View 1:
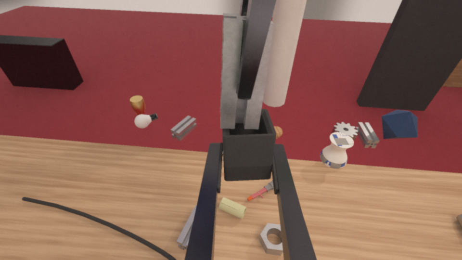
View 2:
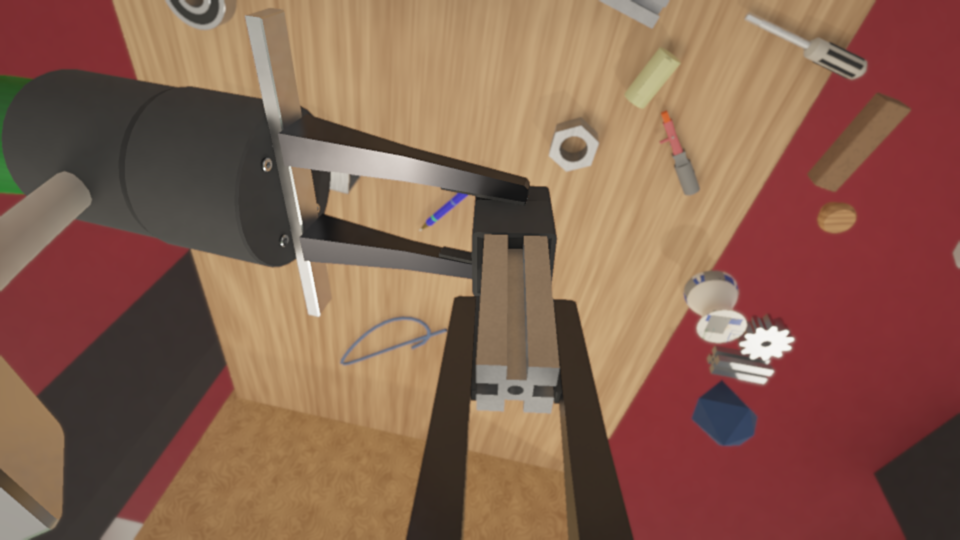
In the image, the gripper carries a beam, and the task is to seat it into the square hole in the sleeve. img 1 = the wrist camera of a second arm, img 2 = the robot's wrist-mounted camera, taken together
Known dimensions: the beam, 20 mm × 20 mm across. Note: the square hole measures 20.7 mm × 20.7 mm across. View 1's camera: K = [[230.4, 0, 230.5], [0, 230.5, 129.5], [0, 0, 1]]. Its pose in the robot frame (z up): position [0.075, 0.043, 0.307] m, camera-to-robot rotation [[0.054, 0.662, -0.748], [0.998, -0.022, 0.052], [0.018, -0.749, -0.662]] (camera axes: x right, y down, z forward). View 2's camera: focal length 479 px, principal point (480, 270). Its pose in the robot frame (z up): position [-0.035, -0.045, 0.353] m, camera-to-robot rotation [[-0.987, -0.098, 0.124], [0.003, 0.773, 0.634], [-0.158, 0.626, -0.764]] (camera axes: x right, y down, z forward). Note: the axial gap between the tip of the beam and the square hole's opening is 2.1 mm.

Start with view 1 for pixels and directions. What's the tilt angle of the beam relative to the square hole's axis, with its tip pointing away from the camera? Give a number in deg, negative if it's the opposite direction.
0
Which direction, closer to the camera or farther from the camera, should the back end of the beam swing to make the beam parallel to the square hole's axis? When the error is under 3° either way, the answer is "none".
none
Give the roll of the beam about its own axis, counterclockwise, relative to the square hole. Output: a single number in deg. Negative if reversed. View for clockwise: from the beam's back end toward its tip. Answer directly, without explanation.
0
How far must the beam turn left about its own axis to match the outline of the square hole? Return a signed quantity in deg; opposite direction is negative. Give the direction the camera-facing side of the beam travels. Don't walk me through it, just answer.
0
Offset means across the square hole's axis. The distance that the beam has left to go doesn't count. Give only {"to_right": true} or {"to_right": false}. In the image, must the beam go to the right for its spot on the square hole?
{"to_right": true}
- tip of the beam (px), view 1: (238, 118)
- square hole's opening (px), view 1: (247, 121)
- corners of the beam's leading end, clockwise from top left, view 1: (220, 109), (253, 110), (258, 129), (220, 128)
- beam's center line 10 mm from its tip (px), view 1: (239, 102)
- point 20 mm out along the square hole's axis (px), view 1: (248, 89)
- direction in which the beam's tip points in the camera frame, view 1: [-0.06, 0.82, 0.57]
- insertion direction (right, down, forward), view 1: [0.01, 0.82, 0.57]
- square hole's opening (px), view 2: (512, 267)
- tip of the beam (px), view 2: (514, 259)
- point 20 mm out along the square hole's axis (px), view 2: (513, 306)
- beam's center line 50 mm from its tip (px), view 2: (515, 385)
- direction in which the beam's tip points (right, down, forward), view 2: [0.05, -0.67, 0.74]
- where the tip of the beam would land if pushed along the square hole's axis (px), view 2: (514, 255)
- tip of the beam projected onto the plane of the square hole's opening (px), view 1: (238, 121)
